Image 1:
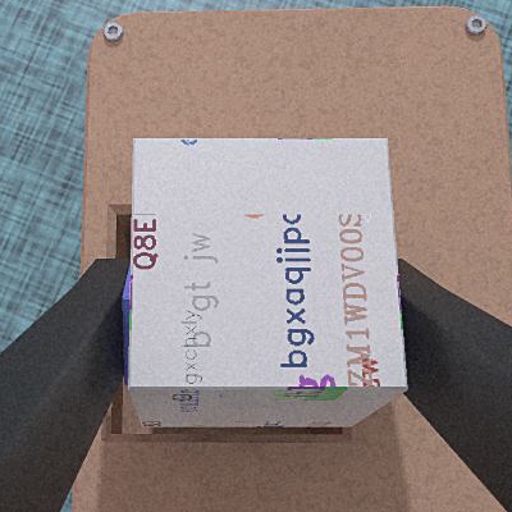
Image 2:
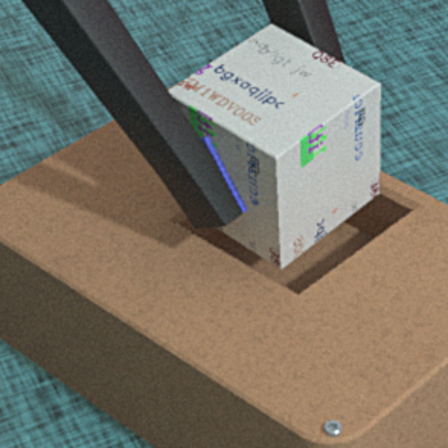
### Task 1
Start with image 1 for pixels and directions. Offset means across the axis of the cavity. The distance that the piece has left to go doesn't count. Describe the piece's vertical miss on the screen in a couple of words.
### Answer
Too far down
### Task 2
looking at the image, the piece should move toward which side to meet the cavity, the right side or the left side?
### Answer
the left side
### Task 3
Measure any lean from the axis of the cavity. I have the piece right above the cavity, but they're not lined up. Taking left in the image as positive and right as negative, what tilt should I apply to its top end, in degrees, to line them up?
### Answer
3°
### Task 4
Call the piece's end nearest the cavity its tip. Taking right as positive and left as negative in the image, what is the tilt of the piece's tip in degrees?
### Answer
-3°
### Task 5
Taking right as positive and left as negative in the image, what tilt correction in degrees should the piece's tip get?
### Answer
3°
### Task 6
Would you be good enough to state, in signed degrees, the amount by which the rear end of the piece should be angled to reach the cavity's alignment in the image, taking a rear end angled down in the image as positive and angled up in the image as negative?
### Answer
+5°
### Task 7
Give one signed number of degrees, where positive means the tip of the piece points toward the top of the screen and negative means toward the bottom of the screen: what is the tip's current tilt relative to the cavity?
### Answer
-5
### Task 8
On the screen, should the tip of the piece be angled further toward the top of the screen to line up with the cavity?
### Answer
Yes
